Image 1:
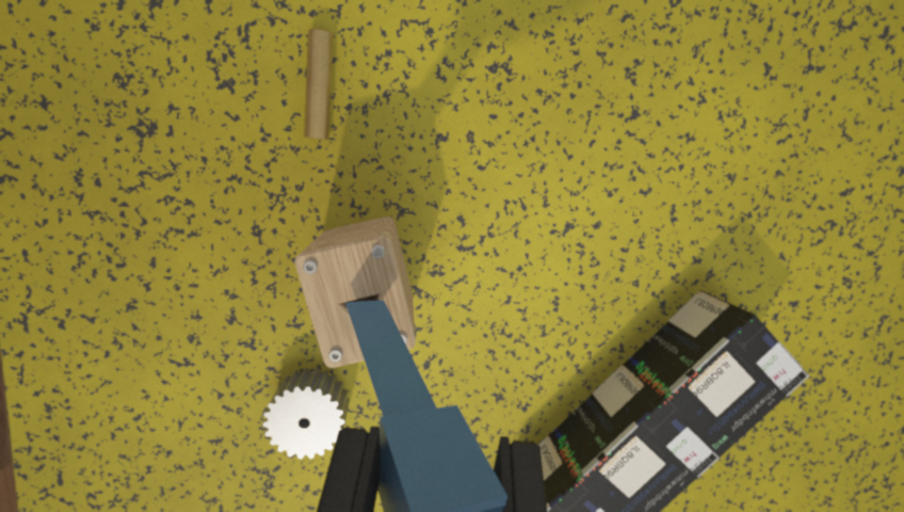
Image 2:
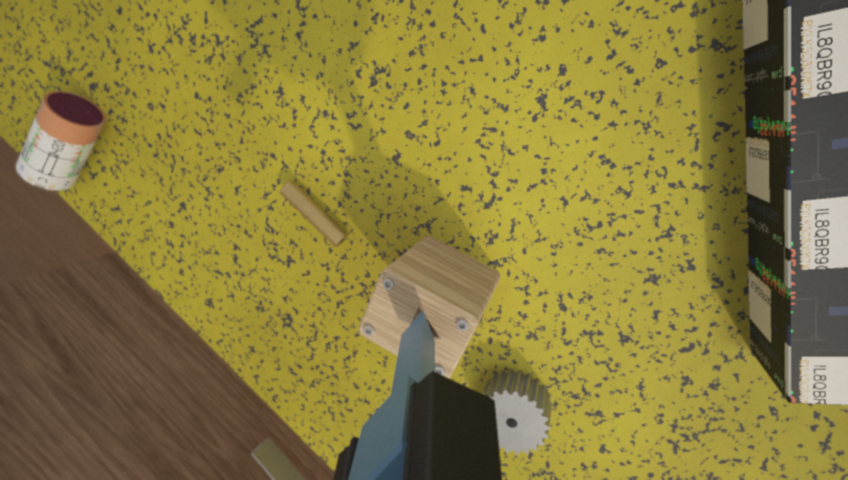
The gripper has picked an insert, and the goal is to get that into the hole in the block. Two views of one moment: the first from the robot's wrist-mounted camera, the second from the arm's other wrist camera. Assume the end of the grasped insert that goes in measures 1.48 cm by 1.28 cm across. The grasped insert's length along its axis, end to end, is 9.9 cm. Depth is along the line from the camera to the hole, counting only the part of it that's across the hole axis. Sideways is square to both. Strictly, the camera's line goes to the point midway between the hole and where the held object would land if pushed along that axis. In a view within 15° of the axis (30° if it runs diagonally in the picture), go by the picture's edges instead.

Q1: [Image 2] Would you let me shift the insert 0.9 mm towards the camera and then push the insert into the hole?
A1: Not yet. That move goes the wrong way. Tilt the insert's back end 12° left and 15° away from the camera, pivoting on its tip. Twist it 17° counterclockwise, as seen from its back end. Shift the insert 0.9 mm away from the camera. Then slide it straight in.
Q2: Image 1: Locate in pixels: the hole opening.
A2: [362, 309]
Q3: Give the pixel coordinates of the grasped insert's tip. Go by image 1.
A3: [364, 311]
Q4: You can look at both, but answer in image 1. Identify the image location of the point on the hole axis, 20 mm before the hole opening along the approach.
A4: [357, 328]
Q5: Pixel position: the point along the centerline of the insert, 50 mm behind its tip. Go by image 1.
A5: [396, 393]
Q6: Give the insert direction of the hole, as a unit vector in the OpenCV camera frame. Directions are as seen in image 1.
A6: [-0.10, -0.20, 0.97]
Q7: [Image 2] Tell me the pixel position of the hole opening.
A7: [421, 327]
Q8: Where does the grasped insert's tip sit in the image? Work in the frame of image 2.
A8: [419, 328]
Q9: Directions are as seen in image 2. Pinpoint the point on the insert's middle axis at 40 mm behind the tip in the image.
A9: [416, 371]
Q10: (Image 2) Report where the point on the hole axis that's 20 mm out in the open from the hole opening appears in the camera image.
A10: [404, 349]
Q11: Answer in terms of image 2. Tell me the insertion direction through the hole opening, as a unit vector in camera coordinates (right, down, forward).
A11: [0.32, -0.26, 0.91]
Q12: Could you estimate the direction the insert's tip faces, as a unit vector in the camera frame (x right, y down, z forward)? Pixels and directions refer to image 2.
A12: [0.02, -0.17, 0.99]
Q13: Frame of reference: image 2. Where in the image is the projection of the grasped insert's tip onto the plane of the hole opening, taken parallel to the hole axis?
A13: [421, 325]
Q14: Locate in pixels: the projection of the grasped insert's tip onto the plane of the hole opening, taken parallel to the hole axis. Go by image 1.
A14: [364, 308]
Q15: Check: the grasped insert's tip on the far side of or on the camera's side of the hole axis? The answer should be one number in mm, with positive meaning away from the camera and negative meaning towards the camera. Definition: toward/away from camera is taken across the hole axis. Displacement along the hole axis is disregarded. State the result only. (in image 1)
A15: -0.6
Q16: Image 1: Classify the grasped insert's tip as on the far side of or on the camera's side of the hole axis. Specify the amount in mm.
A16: camera's side, 0.6 mm
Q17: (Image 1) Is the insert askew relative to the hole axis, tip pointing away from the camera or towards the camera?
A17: towards
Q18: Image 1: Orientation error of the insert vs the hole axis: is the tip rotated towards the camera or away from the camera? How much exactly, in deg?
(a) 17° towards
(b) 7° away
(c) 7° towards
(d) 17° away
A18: c
